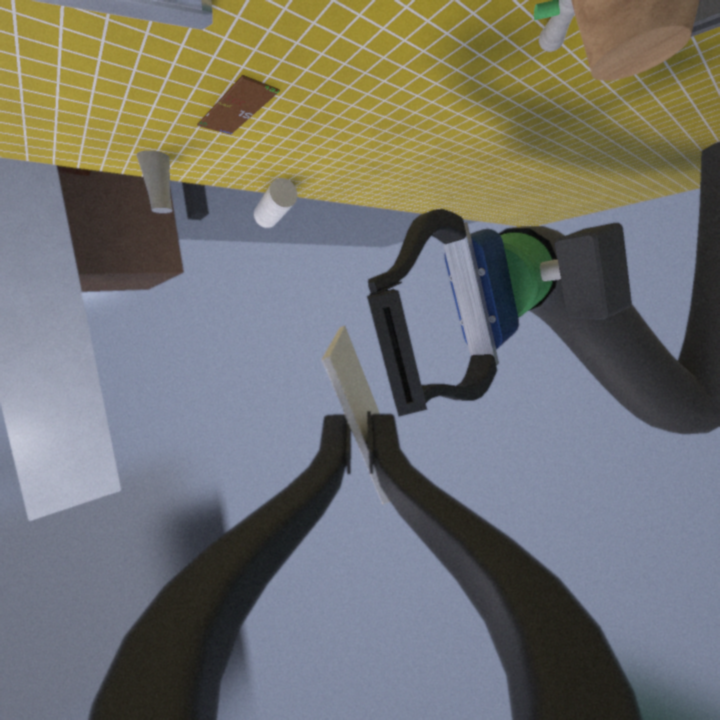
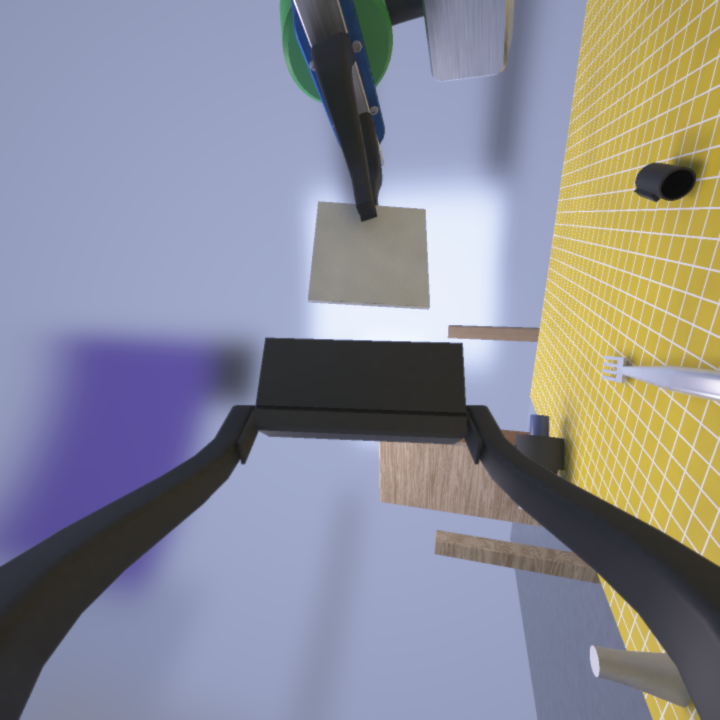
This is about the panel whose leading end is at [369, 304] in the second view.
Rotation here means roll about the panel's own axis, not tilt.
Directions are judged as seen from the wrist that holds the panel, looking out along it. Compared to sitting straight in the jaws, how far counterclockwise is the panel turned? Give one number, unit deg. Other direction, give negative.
20
